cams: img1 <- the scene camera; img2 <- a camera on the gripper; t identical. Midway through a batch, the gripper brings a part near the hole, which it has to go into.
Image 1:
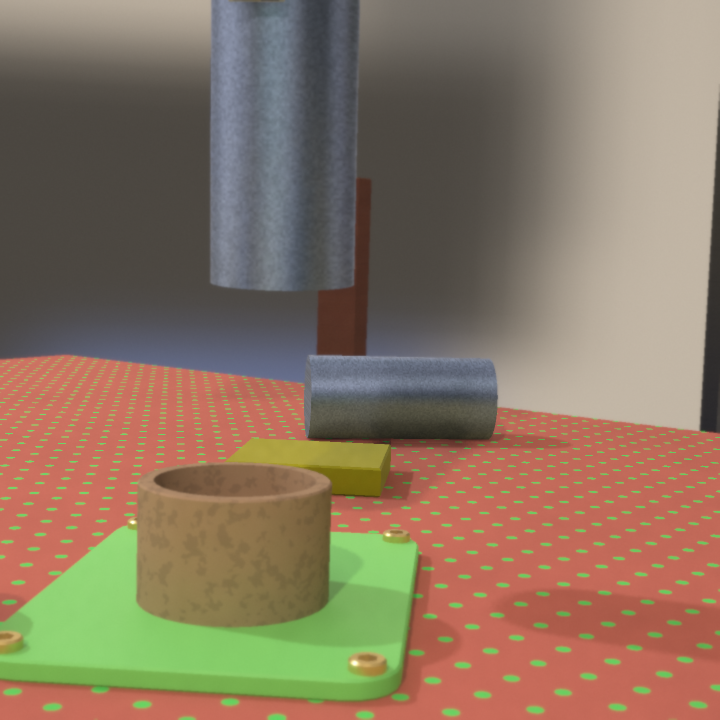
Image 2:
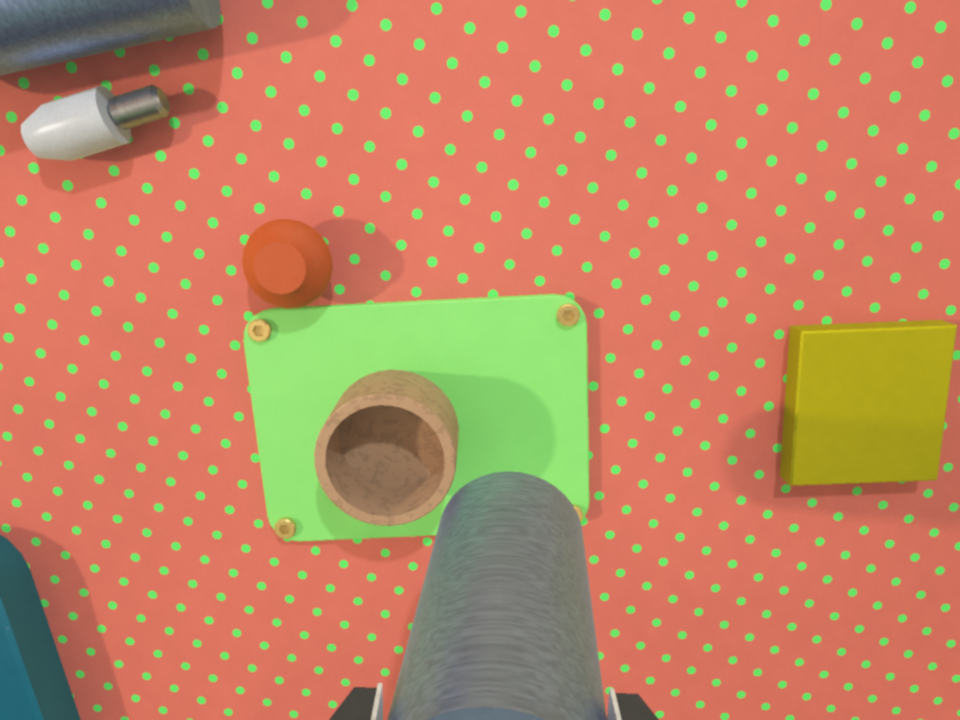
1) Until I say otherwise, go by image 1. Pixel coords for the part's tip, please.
(282, 282)

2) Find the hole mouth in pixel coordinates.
(235, 479)

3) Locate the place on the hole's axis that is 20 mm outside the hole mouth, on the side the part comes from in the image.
(237, 378)

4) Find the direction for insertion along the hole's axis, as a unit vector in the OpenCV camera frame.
[-0.03, 0.99, 0.10]

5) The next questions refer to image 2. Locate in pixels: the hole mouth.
(385, 461)

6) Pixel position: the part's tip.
(510, 538)

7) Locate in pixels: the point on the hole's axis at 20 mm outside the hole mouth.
(374, 494)

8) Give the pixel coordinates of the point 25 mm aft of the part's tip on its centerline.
(505, 605)

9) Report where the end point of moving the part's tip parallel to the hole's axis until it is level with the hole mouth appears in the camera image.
(504, 468)

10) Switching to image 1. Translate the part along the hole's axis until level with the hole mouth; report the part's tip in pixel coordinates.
(278, 452)

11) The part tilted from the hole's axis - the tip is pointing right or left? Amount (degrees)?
0.7° right

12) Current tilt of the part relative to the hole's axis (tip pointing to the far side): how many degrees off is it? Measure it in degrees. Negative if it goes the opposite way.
+3.9

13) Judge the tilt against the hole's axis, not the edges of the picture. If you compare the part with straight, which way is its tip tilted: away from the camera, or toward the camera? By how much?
Away from the camera, 3.9 degrees

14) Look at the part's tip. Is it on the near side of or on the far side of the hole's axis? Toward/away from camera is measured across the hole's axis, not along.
far side

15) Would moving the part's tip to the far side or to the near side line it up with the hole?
near side

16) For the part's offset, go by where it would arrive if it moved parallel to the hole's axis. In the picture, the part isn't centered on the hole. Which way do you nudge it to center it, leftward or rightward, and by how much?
Leftward, 9 mm

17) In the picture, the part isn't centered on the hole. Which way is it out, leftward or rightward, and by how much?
Rightward, 9 mm

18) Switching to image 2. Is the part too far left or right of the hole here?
right
